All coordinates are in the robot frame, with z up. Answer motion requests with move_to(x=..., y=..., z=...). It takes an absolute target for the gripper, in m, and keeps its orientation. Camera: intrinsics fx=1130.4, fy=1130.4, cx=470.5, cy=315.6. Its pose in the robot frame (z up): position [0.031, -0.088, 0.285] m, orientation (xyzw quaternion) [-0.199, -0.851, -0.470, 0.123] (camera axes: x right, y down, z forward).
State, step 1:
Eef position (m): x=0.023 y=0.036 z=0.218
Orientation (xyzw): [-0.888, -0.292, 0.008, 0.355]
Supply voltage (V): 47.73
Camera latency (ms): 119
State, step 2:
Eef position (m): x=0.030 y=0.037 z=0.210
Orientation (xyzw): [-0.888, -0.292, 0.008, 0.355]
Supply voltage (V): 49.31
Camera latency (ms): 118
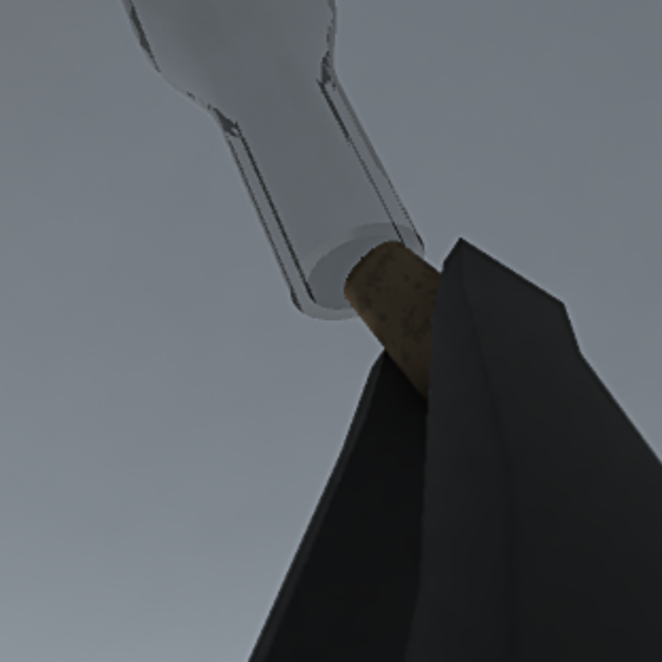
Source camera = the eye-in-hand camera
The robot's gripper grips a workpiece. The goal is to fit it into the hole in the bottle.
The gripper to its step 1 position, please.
move_to(x=0.023, y=0.036, z=0.218)

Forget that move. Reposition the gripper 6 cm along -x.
move_to(x=-0.030, y=0.037, z=0.210)
